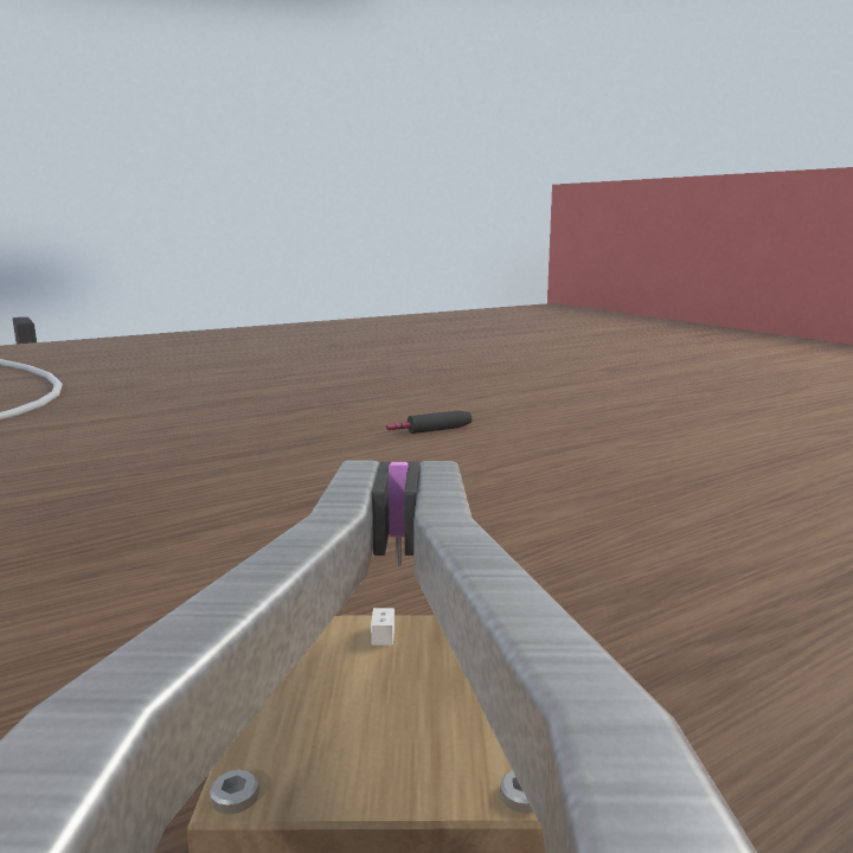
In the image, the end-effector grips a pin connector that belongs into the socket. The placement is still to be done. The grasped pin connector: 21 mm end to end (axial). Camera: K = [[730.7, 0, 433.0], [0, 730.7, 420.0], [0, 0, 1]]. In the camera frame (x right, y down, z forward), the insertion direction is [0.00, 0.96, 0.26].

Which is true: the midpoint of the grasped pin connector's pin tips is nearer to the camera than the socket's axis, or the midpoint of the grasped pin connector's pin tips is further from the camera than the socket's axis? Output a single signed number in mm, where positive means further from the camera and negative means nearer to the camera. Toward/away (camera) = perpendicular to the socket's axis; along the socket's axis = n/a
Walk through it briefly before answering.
Lower end at [398, 564], socket at [382, 616]
Gap along the axis ≈ 10.9 mm
Pushed straight in, it lands at [399, 612]
Its miss has a component of 3.7 px further from the camera
Scale that way ≈ 2.51 px/mm
Offset = 3.7 / 2.51 = 1.5 mm
Answer: 1.5

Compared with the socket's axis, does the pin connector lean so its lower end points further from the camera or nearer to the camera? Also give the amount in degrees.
15° nearer

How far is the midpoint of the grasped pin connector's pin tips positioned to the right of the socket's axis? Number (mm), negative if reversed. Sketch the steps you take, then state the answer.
Lower end at [398, 564], socket at [382, 616]
Gap along the axis ≈ 10.9 mm
Pushed straight in, it lands at [399, 612]
Its miss has a component of 16.8 px to the right
Scale that way ≈ 4.85 px/mm
Offset = 16.8 / 4.85 = 3.5 mm
Answer: 3.5
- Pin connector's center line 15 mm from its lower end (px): [398, 491]
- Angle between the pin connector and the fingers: 105°
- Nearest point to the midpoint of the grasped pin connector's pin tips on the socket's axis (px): [381, 568]
